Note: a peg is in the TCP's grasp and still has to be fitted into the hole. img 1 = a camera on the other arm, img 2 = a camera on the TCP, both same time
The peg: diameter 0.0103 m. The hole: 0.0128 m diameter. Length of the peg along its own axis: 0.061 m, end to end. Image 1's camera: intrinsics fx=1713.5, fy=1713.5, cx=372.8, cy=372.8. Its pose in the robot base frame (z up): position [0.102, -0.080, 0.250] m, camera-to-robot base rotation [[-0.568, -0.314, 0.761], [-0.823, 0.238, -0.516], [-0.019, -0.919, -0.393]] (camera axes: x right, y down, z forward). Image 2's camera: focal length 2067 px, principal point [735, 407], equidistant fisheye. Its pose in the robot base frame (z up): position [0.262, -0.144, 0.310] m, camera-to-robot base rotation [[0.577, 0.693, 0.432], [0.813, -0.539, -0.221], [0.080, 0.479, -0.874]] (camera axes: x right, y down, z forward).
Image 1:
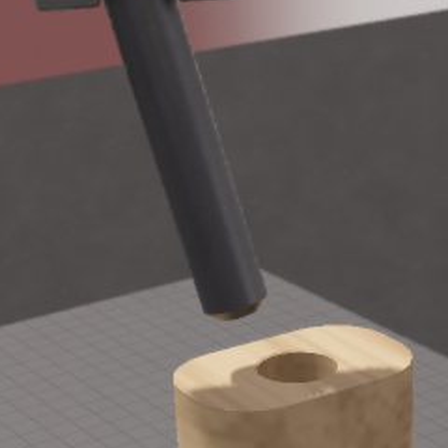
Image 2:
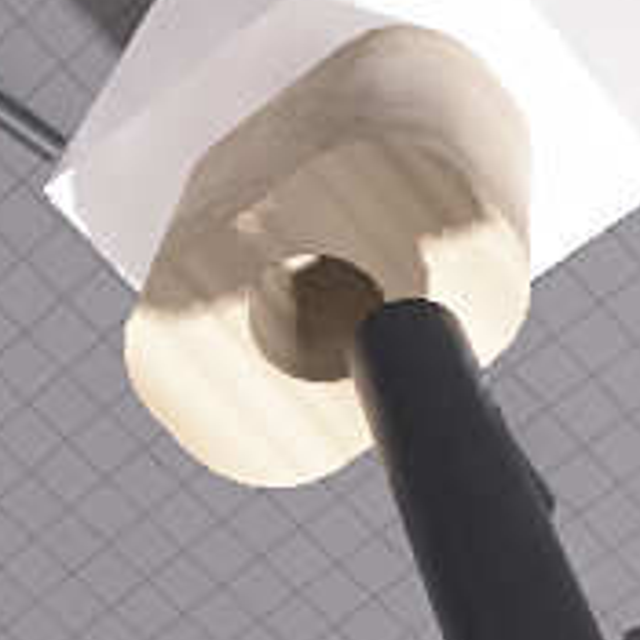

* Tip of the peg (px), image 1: [238, 313]
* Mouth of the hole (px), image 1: [297, 365]
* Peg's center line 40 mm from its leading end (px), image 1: [159, 60]
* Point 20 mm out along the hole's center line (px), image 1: [292, 245]
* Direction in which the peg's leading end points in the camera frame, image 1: [0.27, 0.92, 0.28]
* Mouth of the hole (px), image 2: [317, 321]
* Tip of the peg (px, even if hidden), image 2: [402, 340]
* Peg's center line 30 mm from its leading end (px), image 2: [486, 550]
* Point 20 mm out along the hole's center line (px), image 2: [293, 430]
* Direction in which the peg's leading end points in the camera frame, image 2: [-0.33, -0.54, 0.78]
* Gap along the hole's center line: 10.0 mm
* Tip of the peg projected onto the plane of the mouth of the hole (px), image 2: [409, 289]
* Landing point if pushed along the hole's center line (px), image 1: [242, 373]
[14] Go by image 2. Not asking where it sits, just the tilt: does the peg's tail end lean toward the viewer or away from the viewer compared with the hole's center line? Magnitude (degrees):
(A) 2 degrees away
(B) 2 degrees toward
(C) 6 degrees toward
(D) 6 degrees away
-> A
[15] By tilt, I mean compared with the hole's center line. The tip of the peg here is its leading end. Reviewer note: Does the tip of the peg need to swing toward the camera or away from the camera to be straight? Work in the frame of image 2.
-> The tip needs to swing 2° away from the camera.
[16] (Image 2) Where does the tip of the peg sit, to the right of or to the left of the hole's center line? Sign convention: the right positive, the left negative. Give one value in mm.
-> 7.6
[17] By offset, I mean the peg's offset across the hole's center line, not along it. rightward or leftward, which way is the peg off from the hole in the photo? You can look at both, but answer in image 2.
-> rightward
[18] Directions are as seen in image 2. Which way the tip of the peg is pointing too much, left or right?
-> It points too much to the left.
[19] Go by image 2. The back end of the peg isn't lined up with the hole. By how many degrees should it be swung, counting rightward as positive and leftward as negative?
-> -16°
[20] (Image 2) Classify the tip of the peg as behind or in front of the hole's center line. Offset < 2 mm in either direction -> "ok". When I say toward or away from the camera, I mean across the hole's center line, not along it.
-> In front
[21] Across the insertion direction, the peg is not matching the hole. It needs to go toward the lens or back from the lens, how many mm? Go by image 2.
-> Back from the lens, 4.8 mm.
